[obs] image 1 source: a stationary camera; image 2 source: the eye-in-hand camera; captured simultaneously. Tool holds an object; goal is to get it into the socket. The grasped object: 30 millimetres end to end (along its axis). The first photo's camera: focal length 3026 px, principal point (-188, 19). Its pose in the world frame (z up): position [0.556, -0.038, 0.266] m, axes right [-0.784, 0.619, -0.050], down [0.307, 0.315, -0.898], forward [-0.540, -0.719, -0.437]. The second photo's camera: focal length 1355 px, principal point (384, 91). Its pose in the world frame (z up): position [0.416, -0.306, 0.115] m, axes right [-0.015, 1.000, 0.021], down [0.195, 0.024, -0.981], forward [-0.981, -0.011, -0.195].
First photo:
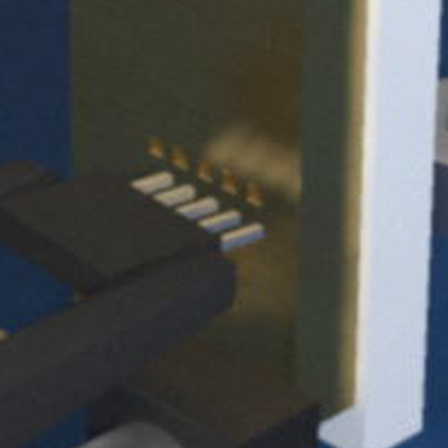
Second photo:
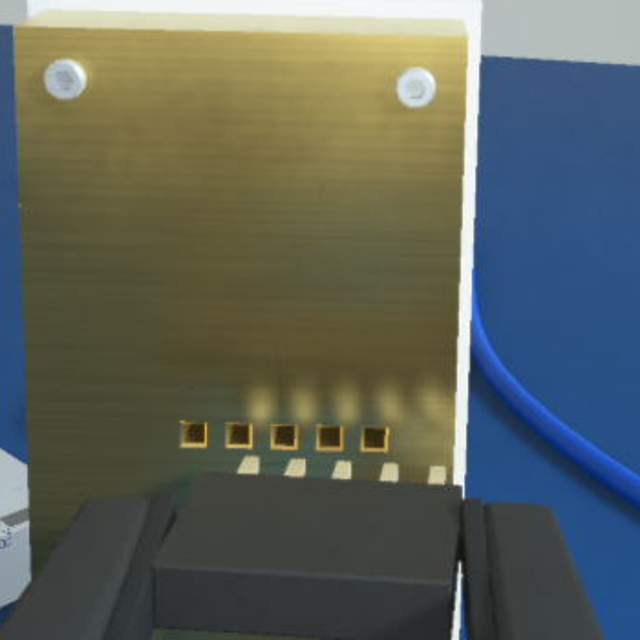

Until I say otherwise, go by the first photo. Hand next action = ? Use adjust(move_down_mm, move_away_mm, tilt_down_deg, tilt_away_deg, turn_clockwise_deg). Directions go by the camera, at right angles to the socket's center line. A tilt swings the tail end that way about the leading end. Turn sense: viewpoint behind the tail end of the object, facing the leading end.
adjust(-5.1, 4.9, 6, -2, 1)
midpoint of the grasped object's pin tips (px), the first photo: (213, 204)
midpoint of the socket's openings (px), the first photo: (204, 169)
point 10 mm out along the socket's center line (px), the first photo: (155, 192)
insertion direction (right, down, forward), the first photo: [0.78, -0.31, 0.54]
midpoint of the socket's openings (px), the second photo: (284, 437)
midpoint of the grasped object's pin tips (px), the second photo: (344, 468)
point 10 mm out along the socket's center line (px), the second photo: (275, 479)
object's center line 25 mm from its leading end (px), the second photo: (308, 579)
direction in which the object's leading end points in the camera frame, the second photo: [0.10, -0.13, 0.99]
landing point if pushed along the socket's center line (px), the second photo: (346, 446)
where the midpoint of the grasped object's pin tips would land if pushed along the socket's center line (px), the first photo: (238, 192)
